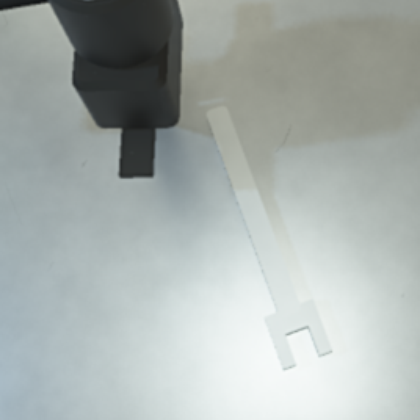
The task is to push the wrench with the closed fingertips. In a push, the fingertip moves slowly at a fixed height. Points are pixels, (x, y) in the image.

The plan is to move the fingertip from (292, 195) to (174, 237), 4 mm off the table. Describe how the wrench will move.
It slides, and turns counterclockwise by about 45° (seen from above).
